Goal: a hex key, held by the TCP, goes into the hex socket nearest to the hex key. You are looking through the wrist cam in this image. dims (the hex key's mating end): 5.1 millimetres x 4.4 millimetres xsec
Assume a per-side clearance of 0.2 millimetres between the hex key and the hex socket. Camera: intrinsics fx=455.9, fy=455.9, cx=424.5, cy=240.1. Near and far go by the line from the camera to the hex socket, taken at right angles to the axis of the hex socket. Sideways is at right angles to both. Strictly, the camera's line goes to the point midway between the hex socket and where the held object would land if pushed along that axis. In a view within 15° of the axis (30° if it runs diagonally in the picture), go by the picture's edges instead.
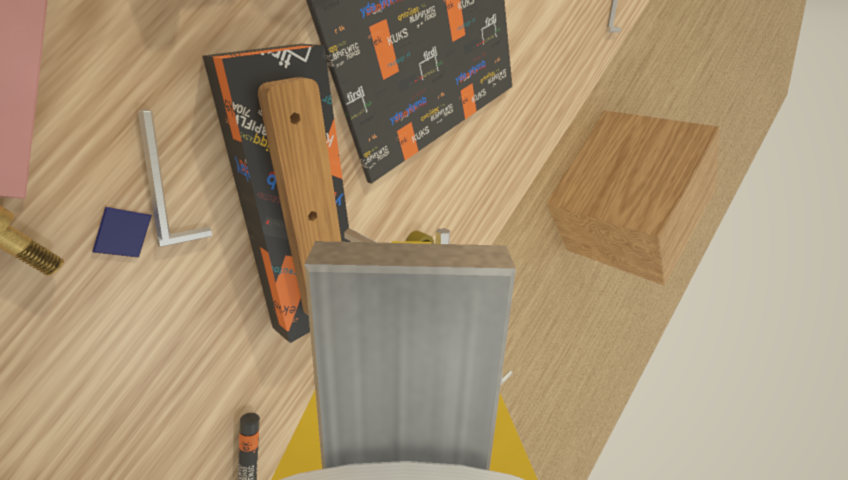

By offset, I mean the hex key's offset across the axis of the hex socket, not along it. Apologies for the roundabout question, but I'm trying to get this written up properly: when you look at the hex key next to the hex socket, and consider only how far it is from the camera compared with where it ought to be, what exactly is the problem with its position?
It's too close to the camera

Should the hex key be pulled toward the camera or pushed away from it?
pushed
